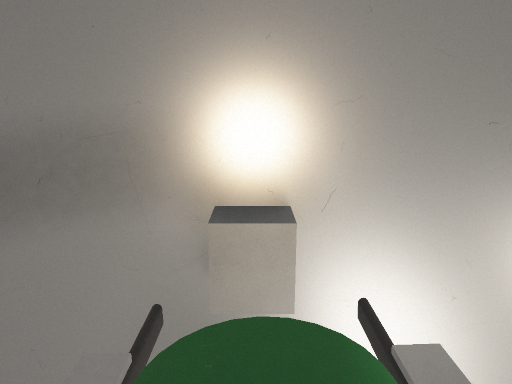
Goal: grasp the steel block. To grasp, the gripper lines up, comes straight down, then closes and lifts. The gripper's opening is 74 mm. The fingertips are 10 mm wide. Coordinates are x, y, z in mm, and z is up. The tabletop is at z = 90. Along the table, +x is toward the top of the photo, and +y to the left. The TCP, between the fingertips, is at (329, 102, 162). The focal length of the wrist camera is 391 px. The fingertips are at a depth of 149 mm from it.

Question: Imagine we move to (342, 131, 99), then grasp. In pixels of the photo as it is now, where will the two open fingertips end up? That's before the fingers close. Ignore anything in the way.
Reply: (134, 231) and (273, 226)

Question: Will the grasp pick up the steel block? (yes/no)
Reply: no

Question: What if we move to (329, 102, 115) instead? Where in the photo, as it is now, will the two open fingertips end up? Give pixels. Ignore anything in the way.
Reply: (184, 265) and (332, 261)

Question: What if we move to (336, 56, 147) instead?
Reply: (281, 280) and (460, 274)

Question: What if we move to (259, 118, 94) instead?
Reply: (168, 362) and (294, 358)

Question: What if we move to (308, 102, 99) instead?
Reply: (191, 290) and (325, 286)
